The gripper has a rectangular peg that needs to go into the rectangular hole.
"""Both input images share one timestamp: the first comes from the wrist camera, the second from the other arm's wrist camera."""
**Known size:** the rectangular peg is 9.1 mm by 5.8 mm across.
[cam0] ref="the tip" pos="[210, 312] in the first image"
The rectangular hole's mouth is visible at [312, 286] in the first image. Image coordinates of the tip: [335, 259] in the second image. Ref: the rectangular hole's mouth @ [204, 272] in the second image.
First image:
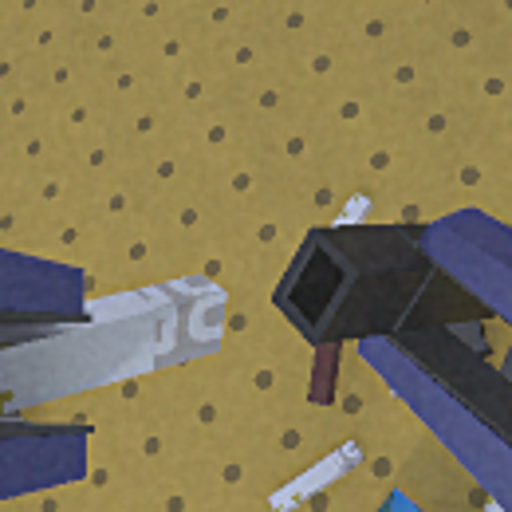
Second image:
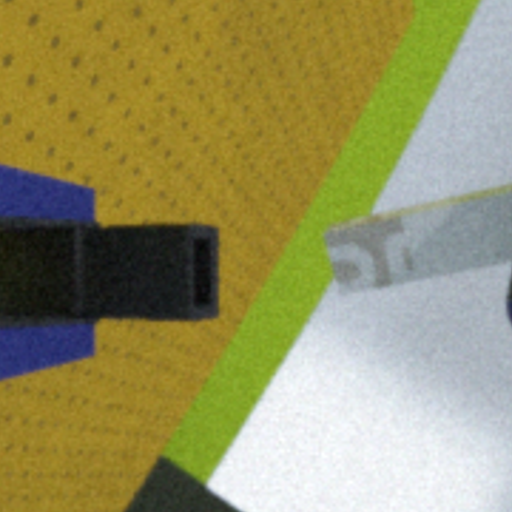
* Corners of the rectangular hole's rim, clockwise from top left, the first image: [314, 245], [342, 275], [311, 327], [284, 297]
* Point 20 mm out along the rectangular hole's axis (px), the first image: [215, 295]
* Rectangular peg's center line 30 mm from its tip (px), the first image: [13, 365]
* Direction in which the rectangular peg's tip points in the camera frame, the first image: [0.84, -0.23, 0.49]
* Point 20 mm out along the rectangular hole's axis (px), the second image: [331, 272]
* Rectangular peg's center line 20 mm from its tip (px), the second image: [473, 230]
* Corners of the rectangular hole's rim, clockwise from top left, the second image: [195, 238], [213, 239], [213, 304], [195, 306]
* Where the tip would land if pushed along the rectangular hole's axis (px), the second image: [201, 260]
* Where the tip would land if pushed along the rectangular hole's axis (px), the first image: [312, 301]
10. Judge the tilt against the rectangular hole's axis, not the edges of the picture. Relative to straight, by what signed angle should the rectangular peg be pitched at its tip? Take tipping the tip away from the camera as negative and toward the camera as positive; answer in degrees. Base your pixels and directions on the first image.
-8.5°
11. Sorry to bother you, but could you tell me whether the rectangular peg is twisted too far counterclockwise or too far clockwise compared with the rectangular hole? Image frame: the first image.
Counterclockwise
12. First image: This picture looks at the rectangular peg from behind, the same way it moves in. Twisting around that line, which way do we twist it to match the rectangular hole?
Clockwise.
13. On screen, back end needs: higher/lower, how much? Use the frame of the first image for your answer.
Higher, 7.3°
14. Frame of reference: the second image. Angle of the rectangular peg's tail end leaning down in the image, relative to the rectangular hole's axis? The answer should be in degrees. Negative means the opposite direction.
-11.1
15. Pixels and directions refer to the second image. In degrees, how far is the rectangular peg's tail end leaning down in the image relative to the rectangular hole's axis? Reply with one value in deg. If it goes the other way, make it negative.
-11.1
